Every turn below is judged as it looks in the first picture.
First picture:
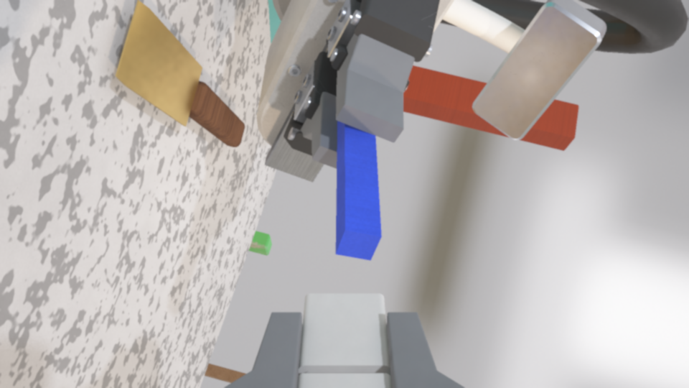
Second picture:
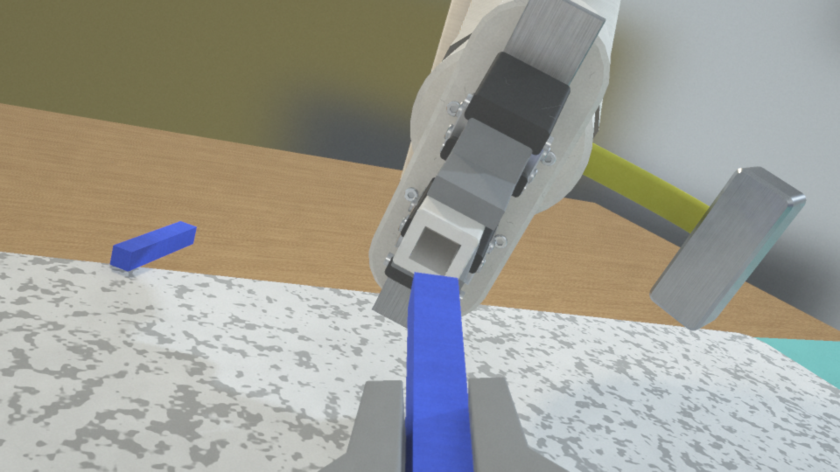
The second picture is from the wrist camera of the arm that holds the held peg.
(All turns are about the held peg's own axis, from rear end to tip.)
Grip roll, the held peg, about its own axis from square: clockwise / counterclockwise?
Counterclockwise
